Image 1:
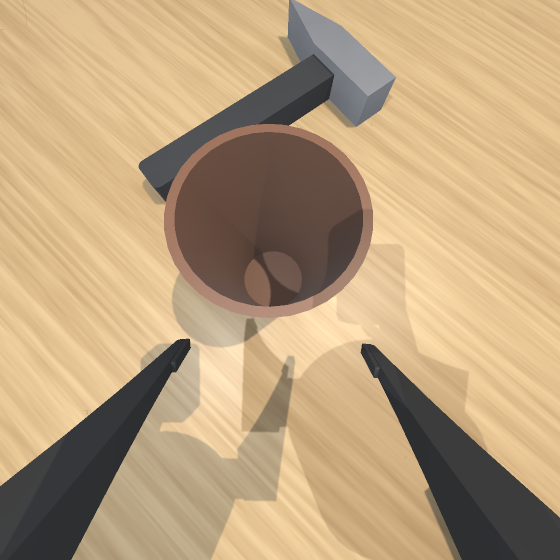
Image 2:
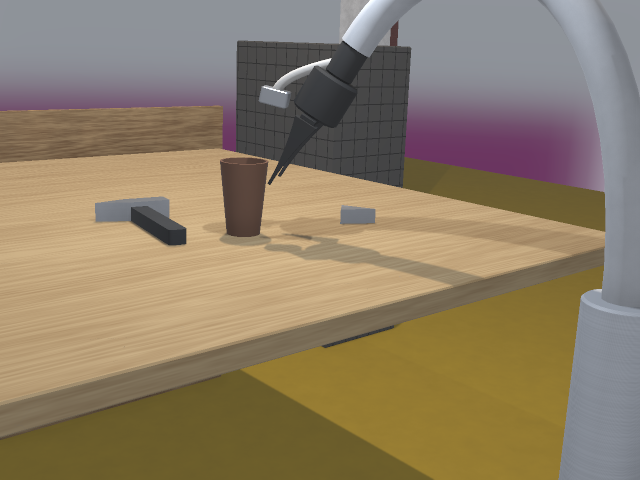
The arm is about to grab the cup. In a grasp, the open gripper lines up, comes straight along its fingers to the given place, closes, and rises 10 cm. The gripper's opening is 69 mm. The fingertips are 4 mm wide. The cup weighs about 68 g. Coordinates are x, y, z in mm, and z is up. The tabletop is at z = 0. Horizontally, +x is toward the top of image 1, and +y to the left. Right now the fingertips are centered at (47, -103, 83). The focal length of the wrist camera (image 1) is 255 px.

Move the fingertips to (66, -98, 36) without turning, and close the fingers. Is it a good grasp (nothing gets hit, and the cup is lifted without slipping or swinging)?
No.
